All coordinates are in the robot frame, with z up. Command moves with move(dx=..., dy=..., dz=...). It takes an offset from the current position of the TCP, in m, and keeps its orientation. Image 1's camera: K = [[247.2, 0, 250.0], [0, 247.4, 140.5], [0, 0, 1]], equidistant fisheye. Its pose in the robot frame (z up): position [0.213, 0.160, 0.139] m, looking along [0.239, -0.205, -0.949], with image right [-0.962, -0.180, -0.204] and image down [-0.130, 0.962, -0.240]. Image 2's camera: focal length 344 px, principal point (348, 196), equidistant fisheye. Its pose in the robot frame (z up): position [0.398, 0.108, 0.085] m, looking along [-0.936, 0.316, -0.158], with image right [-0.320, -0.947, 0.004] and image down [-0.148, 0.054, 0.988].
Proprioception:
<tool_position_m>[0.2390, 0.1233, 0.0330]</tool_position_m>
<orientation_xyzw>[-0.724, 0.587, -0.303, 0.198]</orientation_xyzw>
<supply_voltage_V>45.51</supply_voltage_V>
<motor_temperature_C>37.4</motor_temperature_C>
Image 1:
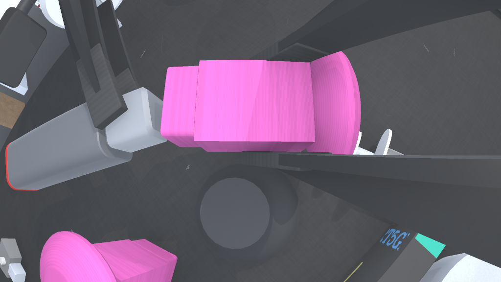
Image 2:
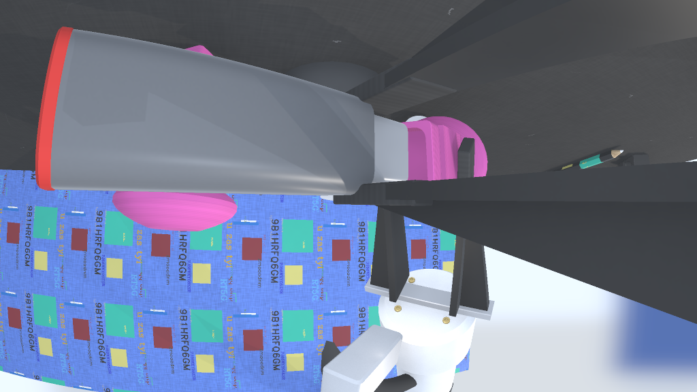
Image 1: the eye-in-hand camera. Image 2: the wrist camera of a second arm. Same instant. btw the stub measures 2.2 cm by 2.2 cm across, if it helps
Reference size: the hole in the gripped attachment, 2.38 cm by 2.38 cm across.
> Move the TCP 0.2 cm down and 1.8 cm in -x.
move(dx=-0.0180, dy=0.0000, dz=-0.0020)
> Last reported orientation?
[-0.724, 0.587, -0.303, 0.198]
